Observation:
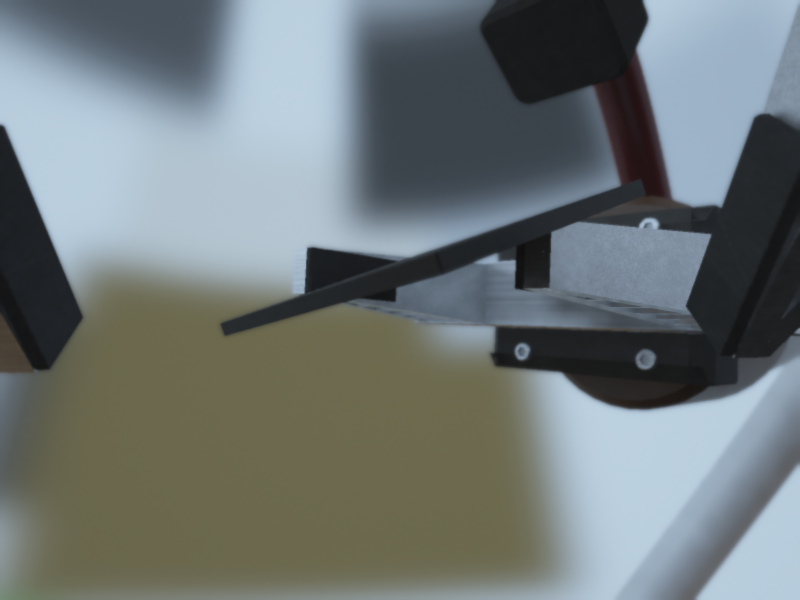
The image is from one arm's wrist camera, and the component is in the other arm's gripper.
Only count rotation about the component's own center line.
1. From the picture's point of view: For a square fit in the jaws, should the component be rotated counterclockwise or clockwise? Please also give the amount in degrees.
Clockwise, 10°
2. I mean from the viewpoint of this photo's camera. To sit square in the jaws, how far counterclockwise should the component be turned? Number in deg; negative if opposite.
-10
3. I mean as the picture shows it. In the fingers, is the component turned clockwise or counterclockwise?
Counterclockwise
